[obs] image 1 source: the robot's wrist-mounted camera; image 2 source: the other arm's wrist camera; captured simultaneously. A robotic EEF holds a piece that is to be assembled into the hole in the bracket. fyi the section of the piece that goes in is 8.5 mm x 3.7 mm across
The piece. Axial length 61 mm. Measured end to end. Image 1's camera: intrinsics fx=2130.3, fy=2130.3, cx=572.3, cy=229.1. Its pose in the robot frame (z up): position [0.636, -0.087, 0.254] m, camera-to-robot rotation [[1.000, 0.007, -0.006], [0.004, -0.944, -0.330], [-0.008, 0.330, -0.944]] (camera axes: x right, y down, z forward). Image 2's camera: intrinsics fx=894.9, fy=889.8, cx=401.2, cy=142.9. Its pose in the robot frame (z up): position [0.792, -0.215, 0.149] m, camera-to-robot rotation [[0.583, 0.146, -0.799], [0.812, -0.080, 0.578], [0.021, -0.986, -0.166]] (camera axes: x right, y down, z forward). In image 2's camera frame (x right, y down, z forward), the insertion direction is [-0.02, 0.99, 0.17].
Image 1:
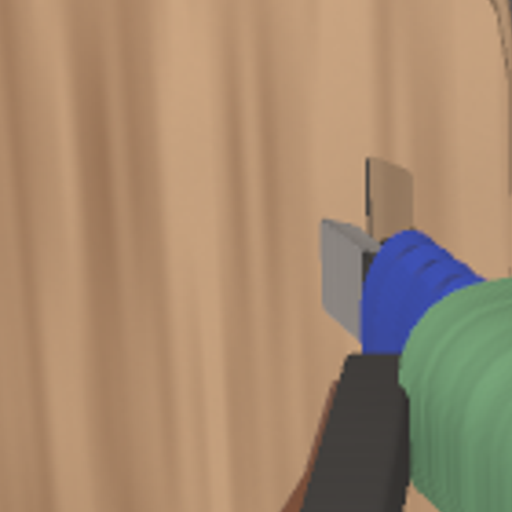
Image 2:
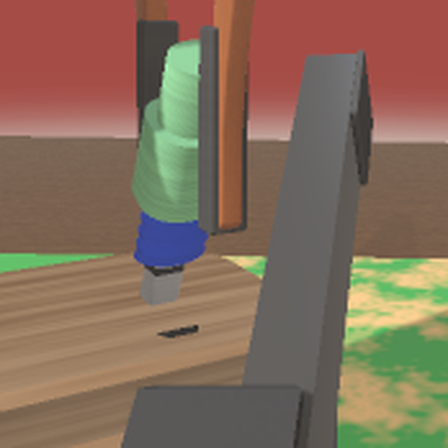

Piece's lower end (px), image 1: (339, 261)
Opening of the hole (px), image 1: (390, 205)
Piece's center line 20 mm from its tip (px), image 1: (441, 345)
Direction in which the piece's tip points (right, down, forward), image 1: [-0.48, -0.32, 0.82]
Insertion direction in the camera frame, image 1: [0.01, -0.33, 0.94]
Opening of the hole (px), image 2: (180, 332)
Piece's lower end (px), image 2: (161, 297)
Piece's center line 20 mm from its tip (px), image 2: (174, 228)
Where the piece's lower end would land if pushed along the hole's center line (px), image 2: (161, 329)
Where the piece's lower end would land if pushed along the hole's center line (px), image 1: (348, 233)
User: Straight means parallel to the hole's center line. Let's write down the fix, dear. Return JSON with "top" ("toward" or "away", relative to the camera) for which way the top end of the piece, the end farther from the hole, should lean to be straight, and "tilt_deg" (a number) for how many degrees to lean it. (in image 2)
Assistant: {"top": "away", "tilt_deg": 28}
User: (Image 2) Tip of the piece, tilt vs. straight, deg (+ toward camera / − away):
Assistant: -28°
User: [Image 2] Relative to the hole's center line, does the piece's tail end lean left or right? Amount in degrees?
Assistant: 9 degrees right
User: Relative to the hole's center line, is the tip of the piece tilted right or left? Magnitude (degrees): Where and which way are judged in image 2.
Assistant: 9 degrees left
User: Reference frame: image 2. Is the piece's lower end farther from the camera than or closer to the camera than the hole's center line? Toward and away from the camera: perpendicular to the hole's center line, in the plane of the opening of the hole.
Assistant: Farther
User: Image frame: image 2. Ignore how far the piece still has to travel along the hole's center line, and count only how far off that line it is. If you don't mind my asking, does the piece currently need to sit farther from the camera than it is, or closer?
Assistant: closer
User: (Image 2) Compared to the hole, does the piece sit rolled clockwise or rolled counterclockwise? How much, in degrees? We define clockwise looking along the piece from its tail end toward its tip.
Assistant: 0 degrees
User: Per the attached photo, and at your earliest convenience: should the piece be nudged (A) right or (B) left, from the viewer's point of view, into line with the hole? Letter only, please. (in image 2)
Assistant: A
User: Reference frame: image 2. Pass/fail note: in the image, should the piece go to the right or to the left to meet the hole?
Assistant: To the right
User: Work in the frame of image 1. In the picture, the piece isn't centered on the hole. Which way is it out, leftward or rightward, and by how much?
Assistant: Leftward, 2.8 mm
